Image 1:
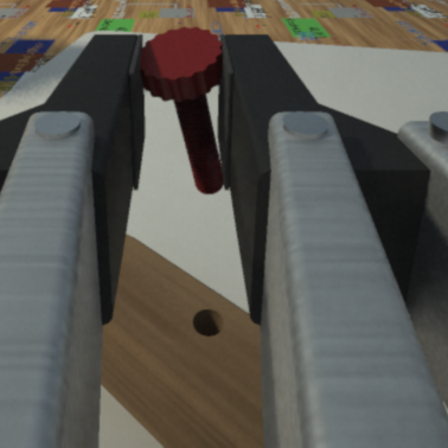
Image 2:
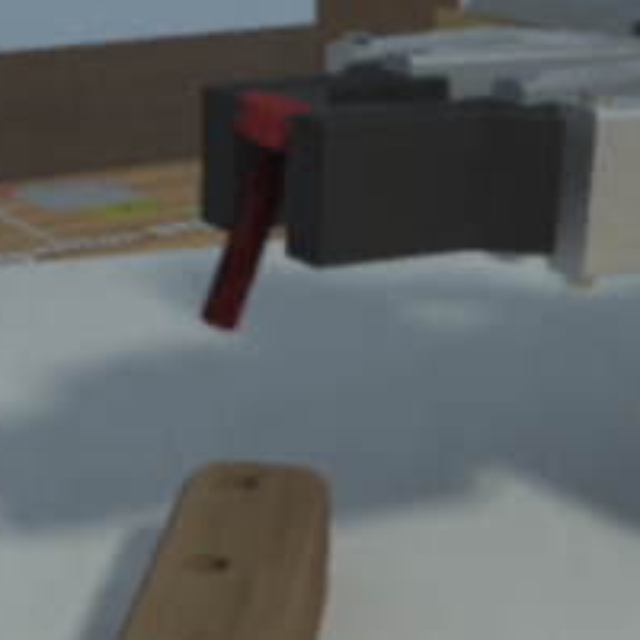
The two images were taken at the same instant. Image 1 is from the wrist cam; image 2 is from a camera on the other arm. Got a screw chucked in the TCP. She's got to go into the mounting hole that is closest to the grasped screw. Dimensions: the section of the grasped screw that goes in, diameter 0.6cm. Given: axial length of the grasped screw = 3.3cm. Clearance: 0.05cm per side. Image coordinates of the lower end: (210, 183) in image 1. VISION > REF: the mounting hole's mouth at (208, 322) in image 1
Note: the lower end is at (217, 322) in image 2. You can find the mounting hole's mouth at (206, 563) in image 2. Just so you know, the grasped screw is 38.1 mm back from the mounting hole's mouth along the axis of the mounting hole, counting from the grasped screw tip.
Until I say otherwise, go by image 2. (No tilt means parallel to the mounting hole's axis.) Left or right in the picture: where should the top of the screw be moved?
Left

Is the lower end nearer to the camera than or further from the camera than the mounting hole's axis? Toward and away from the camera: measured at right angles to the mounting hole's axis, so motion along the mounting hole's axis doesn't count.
further

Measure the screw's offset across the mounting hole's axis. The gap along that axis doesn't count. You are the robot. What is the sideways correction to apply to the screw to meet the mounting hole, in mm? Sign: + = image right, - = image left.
-1.8 mm

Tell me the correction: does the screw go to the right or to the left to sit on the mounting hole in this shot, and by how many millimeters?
To the left, 1.8 millimeters

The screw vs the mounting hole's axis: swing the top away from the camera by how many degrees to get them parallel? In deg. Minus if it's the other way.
1

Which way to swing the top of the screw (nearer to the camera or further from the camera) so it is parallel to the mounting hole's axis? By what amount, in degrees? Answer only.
1° further
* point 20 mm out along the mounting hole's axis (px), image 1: (209, 249)
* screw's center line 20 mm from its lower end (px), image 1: (192, 109)
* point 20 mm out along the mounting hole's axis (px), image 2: (205, 441)
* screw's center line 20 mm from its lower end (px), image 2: (262, 195)
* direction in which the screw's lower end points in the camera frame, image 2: [-0.33, 0.87, 0.37]
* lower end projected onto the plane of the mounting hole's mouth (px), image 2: (218, 560)
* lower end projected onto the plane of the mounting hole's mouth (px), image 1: (208, 330)

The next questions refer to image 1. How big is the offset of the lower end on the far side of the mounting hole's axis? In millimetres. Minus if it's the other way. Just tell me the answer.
-2.1

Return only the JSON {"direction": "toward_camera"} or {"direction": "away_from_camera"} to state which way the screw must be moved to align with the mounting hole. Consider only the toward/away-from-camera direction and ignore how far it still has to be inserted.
{"direction": "away_from_camera"}
